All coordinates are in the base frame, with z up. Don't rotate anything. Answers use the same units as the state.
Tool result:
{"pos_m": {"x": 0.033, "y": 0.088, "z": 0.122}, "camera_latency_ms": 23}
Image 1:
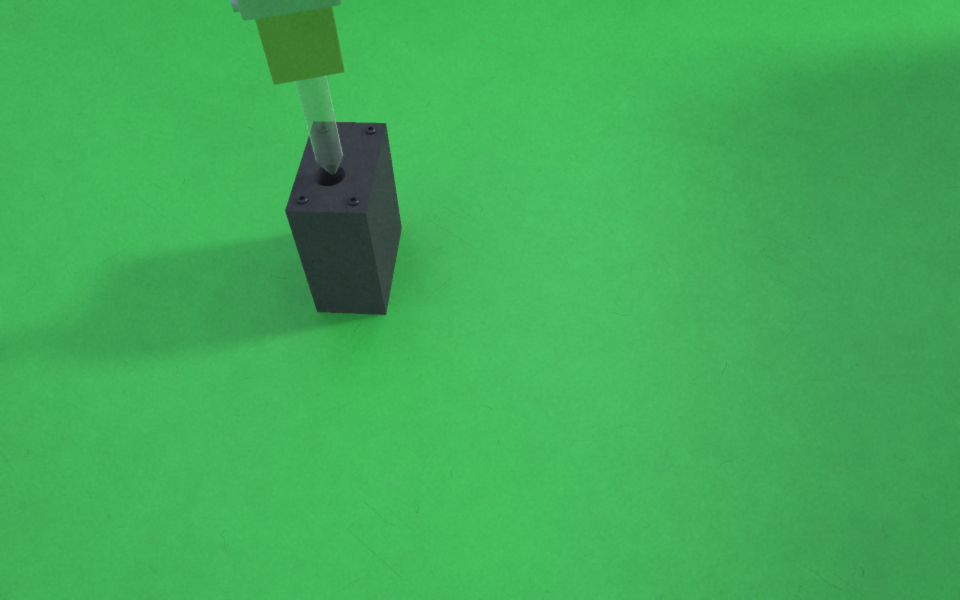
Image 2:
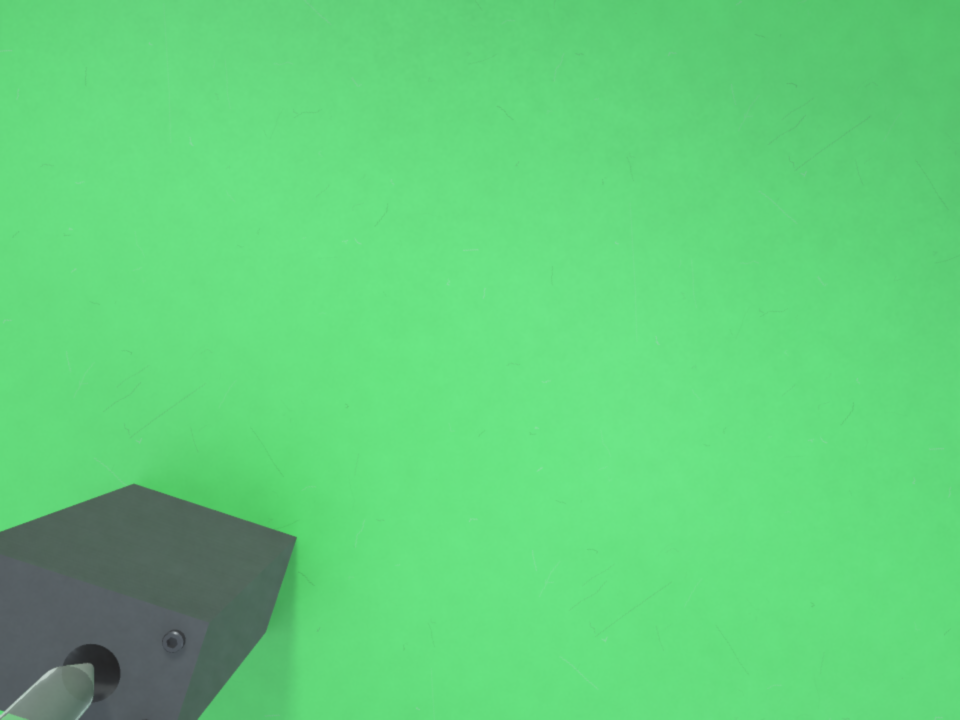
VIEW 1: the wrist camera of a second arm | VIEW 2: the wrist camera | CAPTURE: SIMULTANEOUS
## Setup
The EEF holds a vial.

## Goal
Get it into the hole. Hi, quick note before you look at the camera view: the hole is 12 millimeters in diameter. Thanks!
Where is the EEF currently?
{"x": 0.033, "y": 0.088, "z": 0.122}
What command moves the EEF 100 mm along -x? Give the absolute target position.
{"x": -0.067, "y": 0.088, "z": 0.122}
